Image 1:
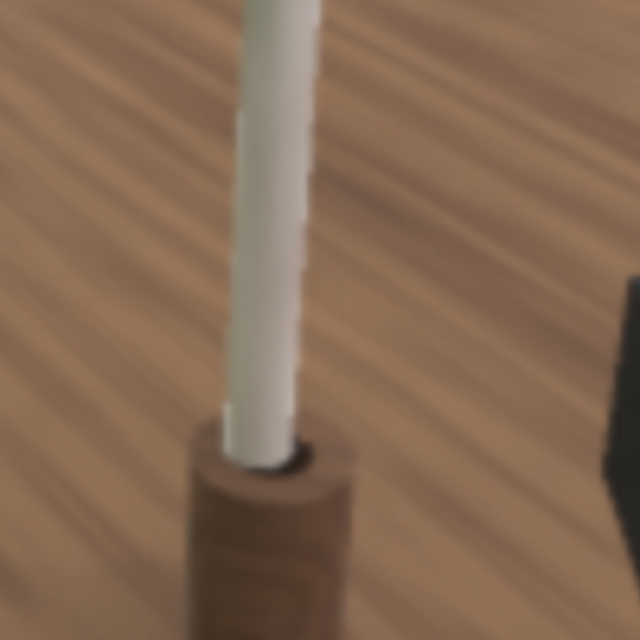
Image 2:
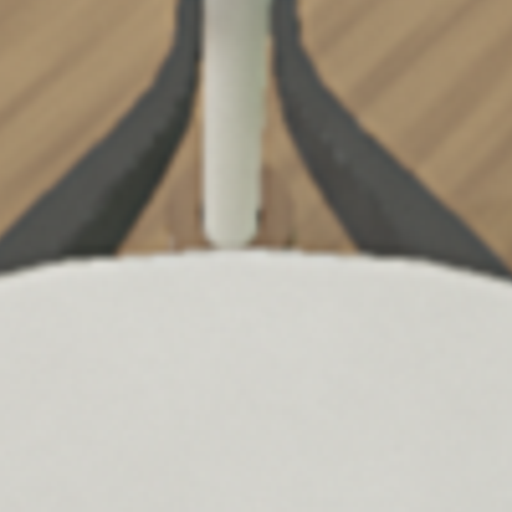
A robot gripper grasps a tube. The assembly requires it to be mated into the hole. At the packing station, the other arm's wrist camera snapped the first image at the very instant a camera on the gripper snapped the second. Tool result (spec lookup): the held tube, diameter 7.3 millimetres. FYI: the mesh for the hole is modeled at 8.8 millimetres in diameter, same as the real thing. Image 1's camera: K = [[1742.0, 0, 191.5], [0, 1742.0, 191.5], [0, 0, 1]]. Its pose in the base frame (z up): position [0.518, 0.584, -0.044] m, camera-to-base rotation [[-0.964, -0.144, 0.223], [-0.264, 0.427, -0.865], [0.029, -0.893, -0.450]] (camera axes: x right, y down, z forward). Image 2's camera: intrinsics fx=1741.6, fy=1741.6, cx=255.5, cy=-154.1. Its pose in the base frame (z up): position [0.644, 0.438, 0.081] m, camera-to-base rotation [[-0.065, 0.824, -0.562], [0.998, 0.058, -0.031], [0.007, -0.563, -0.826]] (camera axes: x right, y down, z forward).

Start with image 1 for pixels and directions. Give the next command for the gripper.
Move the tube 1.8 mm right. Then push it straight in.
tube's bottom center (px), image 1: (257, 448)
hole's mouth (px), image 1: (273, 452)
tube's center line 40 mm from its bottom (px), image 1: (275, 117)
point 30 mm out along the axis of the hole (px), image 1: (288, 208)
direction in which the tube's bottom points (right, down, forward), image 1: [-0.03, 0.88, 0.46]
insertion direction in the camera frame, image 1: [-0.03, 0.89, 0.45]
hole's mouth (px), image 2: (230, 212)
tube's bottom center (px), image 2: (230, 224)
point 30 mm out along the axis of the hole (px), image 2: (229, 122)
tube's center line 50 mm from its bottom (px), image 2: (235, 62)
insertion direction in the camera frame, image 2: [-0.01, 0.56, 0.83]
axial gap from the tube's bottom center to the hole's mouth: 0.2 mm
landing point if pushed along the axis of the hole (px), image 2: (230, 224)
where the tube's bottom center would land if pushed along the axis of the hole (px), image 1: (256, 449)

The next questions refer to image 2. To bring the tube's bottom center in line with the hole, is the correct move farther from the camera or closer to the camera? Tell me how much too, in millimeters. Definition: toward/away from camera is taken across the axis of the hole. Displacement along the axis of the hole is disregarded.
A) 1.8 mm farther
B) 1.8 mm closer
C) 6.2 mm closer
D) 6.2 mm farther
A
